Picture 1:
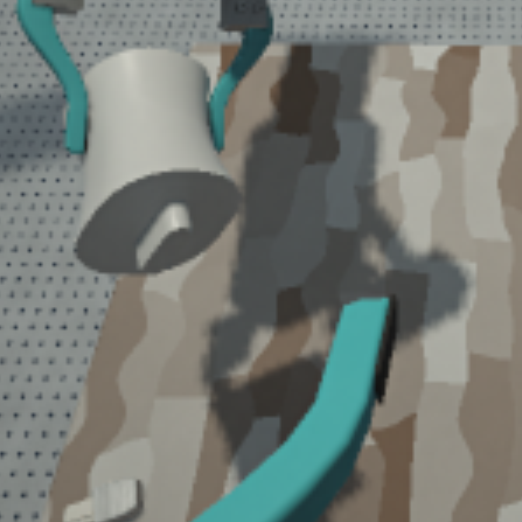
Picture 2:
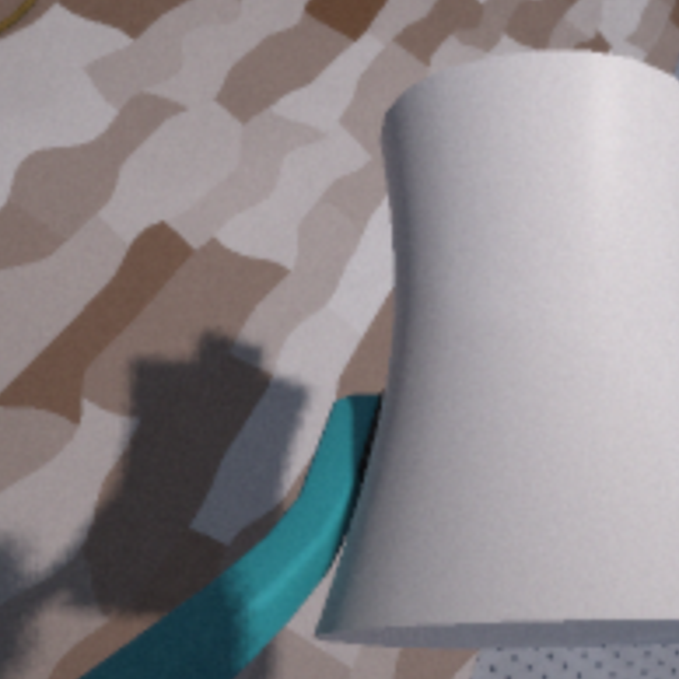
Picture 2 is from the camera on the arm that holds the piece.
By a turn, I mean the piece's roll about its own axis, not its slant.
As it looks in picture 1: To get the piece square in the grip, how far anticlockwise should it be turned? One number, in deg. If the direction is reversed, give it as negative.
+11
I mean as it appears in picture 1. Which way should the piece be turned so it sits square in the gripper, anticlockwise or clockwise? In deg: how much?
11° anticlockwise
